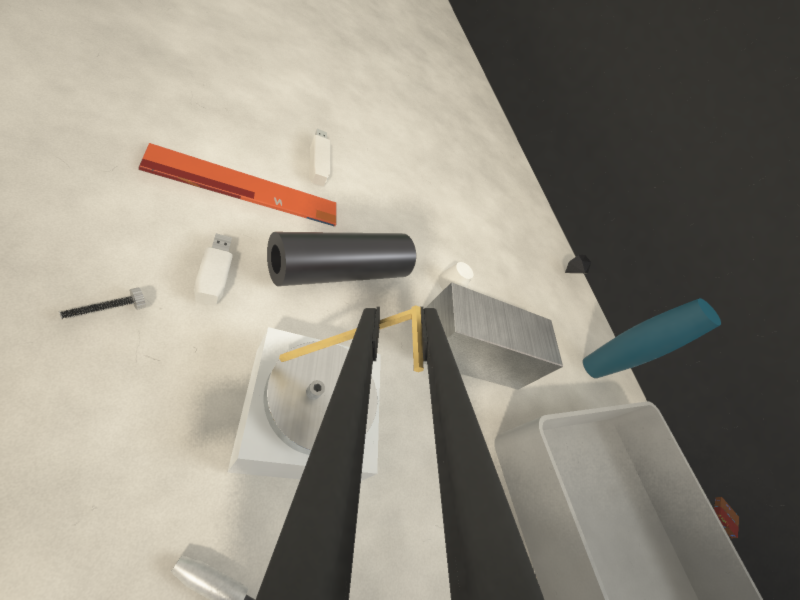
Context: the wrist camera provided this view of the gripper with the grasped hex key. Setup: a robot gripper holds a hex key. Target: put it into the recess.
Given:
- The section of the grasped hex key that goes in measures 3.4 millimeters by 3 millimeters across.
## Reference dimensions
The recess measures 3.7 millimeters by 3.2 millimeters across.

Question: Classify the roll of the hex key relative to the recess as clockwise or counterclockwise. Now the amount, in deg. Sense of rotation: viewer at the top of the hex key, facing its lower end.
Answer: Unclear from this view: somewhere between 17° clockwise and 13° counterclockwise. A closer look or another angle would help.

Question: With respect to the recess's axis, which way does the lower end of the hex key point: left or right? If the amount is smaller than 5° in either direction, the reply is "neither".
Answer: left

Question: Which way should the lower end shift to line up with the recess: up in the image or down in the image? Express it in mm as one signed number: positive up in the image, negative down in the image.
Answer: -8.7

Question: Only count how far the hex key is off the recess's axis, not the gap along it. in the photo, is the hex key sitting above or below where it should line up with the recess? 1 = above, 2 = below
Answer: 1
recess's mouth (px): x=317, y=387
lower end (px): x=281, y=358
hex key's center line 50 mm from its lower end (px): x=389, y=321
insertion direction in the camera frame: [-0.47, 0.52, 0.71]
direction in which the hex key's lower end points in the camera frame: [-0.86, 0.31, 0.39]
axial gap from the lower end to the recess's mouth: 0.8 mm
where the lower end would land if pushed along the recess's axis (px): x=281, y=359
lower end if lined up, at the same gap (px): x=318, y=386
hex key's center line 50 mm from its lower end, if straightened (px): x=323, y=290
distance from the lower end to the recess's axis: 18.4 mm
